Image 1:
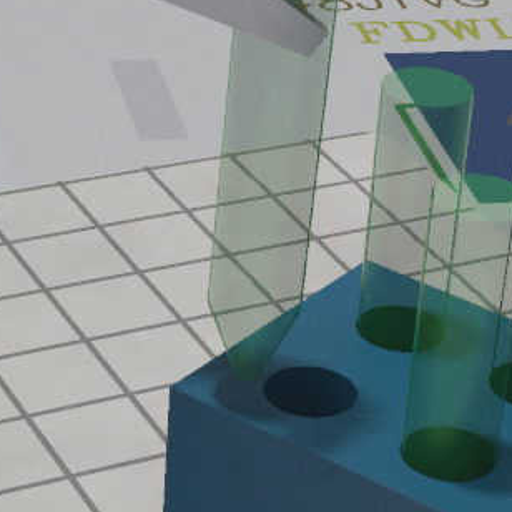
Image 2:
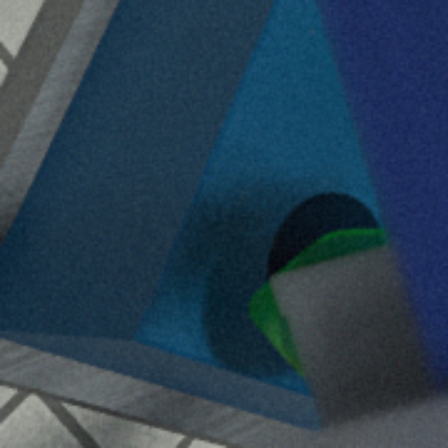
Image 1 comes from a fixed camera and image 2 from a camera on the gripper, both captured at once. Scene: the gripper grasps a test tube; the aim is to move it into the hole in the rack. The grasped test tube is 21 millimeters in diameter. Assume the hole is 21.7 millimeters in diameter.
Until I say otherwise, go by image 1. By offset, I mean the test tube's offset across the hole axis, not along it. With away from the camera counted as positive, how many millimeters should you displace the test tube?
2.3 mm
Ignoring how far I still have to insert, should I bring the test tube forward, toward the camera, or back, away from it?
I should bring it back.
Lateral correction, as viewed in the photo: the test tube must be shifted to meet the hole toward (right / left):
Right
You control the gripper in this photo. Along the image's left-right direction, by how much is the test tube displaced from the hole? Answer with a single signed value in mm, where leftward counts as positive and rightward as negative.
+14.6 mm
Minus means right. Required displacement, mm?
-14.6 mm
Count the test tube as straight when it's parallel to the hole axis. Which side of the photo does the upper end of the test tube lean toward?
The right.
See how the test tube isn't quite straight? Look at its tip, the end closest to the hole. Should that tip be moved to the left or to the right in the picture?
Right
